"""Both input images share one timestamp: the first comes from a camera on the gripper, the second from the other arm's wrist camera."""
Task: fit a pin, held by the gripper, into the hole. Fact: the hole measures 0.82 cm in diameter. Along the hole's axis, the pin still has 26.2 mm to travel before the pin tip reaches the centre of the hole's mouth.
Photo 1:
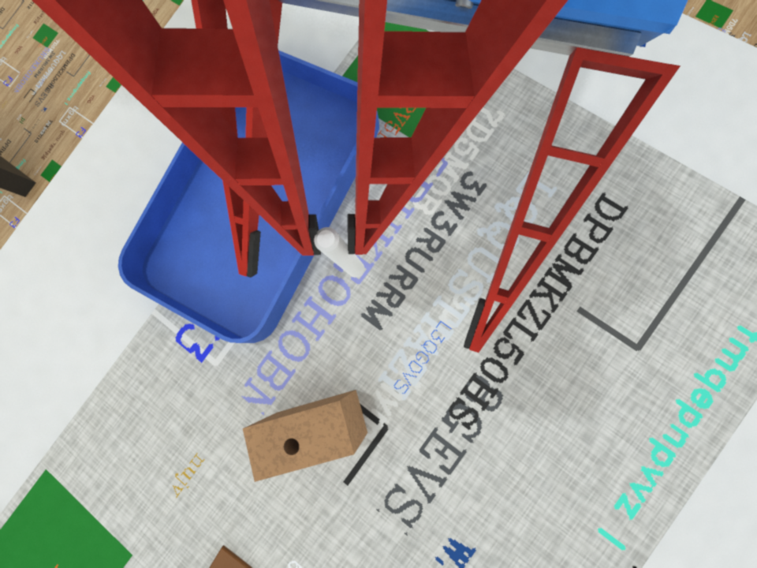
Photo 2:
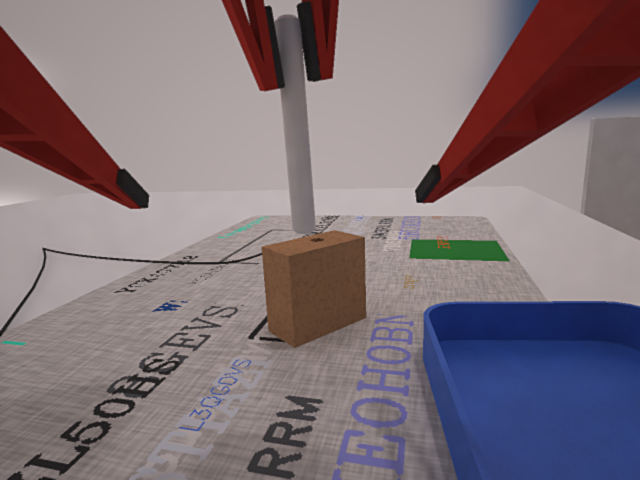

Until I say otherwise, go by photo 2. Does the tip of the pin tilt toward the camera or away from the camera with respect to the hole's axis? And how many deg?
toward, 1 degree
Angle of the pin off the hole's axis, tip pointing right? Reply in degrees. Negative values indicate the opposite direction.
1
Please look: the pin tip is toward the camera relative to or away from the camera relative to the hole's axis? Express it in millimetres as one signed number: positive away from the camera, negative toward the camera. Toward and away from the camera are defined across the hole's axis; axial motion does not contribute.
-92.6
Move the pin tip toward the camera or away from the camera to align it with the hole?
away
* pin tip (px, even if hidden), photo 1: x=356, y=269
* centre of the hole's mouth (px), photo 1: x=291, y=446
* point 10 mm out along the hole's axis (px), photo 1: x=284, y=451
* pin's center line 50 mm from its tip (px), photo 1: x=335, y=248
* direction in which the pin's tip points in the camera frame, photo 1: [0.10, 0.10, 0.99]
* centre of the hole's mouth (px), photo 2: x=317, y=239
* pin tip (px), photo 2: x=304, y=232
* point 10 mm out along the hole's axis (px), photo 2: x=316, y=222
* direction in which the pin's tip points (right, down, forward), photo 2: [0.07, 0.97, 0.21]
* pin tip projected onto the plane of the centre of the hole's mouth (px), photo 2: x=308, y=306
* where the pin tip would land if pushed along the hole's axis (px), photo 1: x=364, y=278
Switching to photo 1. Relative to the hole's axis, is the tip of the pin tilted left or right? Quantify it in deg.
left, 1 degree
